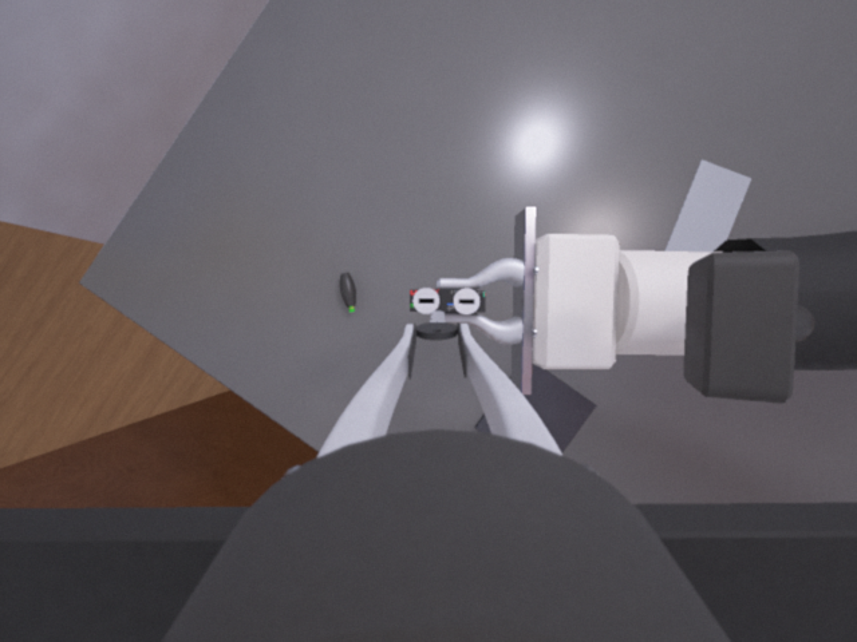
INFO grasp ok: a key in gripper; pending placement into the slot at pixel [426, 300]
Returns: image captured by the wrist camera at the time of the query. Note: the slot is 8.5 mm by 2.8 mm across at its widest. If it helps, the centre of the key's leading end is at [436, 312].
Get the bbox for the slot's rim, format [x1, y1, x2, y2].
[418, 298, 434, 303]
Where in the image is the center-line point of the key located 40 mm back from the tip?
[436, 334]
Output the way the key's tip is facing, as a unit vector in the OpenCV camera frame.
[0.02, -0.26, 0.97]
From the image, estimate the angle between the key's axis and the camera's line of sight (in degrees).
14°
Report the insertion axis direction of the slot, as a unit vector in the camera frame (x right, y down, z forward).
[0.02, -0.05, 1.00]
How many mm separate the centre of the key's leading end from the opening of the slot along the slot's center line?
Hard to tell from nearly end-on: roughly 0 to 13 mm. A look from the side would help.
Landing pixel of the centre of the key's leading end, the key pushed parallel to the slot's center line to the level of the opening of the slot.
[436, 312]
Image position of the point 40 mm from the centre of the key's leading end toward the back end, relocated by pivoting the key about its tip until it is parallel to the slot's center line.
[436, 315]
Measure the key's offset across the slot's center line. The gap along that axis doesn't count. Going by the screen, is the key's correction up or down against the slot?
The correction is up on the screen.
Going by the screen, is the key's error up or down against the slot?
The error is down on the screen.
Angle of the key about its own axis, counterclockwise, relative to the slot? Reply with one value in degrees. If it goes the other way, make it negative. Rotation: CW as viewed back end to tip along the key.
+2
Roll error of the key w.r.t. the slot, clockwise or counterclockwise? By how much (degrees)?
counterclockwise, 2°
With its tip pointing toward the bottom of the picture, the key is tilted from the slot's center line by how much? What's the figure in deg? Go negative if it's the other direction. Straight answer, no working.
-12
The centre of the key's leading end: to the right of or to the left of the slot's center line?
right
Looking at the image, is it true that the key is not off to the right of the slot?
No
